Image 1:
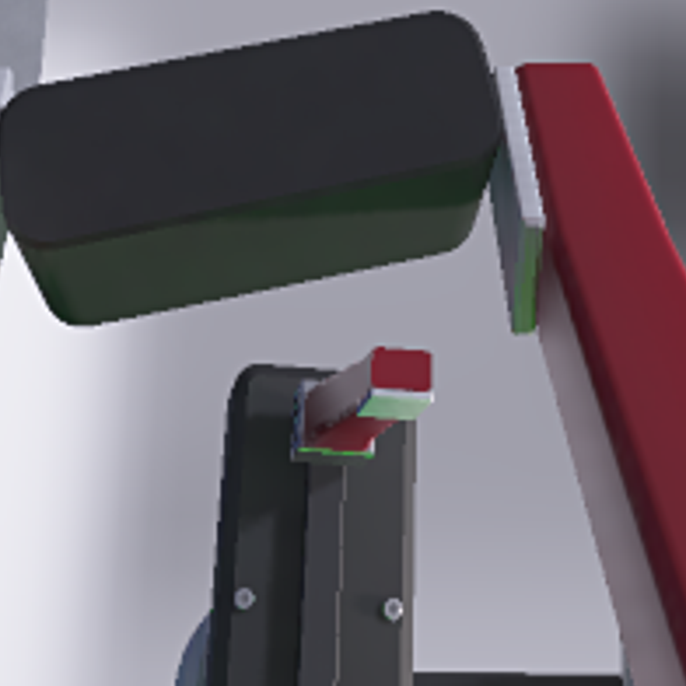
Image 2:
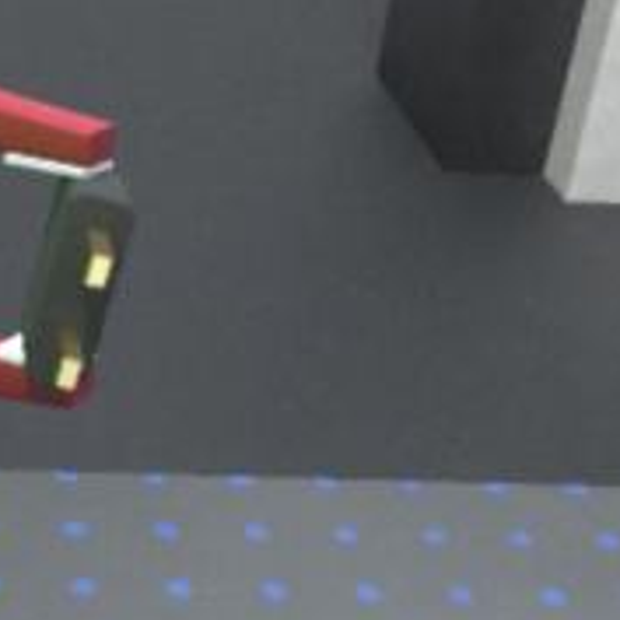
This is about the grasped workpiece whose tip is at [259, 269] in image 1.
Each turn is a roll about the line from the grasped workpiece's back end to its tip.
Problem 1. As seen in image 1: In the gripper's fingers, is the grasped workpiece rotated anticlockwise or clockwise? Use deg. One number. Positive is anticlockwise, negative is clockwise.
11
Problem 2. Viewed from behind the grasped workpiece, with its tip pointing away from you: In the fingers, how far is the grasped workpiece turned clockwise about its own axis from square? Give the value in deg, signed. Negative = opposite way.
-11
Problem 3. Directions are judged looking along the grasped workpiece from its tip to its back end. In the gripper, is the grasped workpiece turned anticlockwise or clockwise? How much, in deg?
clockwise, 11°
